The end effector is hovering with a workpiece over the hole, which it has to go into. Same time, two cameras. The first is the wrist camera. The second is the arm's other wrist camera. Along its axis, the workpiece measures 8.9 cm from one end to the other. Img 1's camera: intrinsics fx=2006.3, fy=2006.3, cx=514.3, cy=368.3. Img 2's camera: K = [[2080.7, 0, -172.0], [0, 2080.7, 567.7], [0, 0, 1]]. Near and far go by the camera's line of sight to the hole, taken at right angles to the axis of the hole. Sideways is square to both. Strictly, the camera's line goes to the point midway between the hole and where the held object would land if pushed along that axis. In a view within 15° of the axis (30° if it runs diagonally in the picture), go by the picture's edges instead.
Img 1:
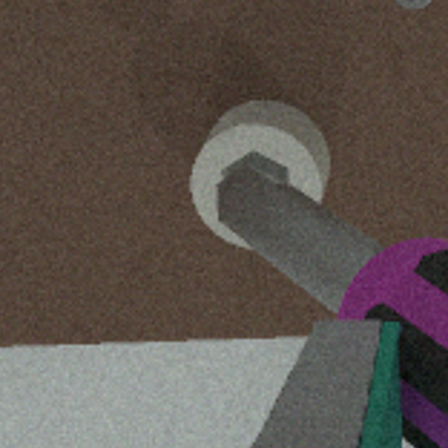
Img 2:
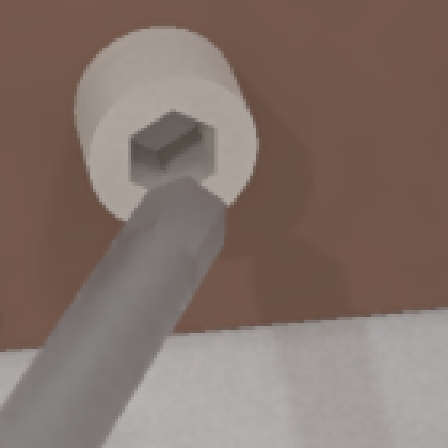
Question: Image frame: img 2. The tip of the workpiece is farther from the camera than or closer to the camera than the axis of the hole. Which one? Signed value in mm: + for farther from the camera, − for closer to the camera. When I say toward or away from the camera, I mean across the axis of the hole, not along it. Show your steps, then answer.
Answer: Img 2: tip at [187, 214], hole at [172, 155]
Img 1: tip at [245, 197], hole at [256, 187]
Let g be the gap along the axis, d the offset away from img 2's camera, and s the offset to the right in img 2
s ≈ -0.4 mm
In img 2 it looks 5.3 mm out along the axis: 0.48 g + 0.88 d = 5.3
In img 1 it looks 1.5 mm out along the axis: 0.33 g - 0.69 d + 0.65 s = 1.5
Solving: g = 8.4 mm, d = 1.5 mm
So: 1.5
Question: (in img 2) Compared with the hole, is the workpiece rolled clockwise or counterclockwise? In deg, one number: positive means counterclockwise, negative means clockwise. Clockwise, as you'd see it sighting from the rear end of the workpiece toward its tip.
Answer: -2
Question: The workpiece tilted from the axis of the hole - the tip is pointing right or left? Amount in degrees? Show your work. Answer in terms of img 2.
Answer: Tip at [187, 214]
30 mm back along its center line: [69, 399]
If it were straight, that would be at [251, 400]
The difference has a component of 171.8 px left
At about 13.09 px/mm, that's 171.8 / 13.09 = 13.1 mm
Its rear end leans asin(13.1 / 30) = 26° that way, so its tip points right
So: right, 26°
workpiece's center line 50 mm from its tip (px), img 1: [426, 328]
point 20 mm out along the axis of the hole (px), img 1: [233, 242]
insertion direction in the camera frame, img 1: [0.01, -0.38, 0.92]
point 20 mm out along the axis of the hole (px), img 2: [210, 264]
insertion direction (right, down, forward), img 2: [-0.03, -0.61, 0.79]
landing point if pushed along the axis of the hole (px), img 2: [172, 169]
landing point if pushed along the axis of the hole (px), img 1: [255, 175]
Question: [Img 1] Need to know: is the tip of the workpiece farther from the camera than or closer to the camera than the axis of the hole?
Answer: closer
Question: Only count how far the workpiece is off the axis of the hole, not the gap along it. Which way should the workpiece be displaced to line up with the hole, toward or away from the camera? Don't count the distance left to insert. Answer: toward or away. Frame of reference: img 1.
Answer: away
